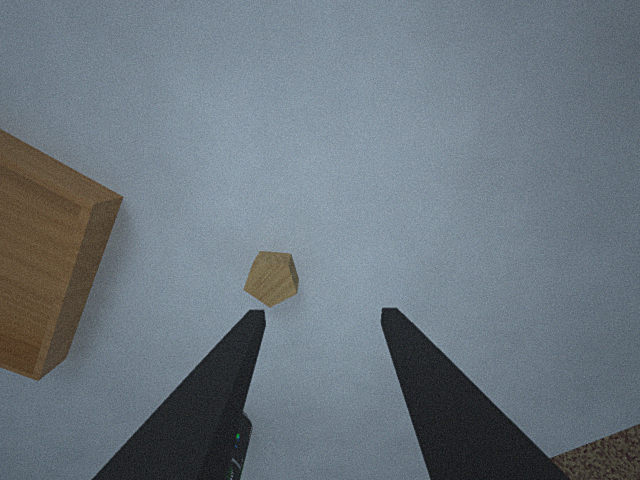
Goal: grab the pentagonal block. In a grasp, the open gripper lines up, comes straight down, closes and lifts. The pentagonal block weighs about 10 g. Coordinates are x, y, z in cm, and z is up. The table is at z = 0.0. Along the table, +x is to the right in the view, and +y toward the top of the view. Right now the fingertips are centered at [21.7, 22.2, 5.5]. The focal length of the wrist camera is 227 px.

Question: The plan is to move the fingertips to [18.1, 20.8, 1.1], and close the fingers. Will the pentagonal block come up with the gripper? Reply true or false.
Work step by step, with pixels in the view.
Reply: Open fingertips: [231, 291] and [315, 290]
Their height above the table: 1.1 cm
Way in: clear.
The fingers overlap it by 0.7 cm from their tips.
Width at the pads: 3.3 cm
Once gripped, the pads press on it about 20° from head-on.
Weight: about 10 g
Center of mass: [272, 277], 1.0 cm horizontally from the middle of where it's gripped
The pads can hold that.
Answer: true

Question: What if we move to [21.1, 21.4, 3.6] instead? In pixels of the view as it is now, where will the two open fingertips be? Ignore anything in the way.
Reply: [264, 306] and [363, 304]

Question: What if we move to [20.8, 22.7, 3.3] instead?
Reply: [258, 285] and [358, 284]

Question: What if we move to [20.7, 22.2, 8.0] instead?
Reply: [230, 355] and [373, 353]

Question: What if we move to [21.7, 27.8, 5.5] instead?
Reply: [254, 214] and [393, 212]

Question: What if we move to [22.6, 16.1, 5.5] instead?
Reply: [288, 393] and [386, 391]

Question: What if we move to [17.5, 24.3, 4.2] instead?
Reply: [191, 269] and [303, 268]

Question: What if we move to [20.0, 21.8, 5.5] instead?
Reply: [233, 322] and [348, 320]

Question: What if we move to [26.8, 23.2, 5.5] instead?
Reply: [361, 301] and [480, 299]
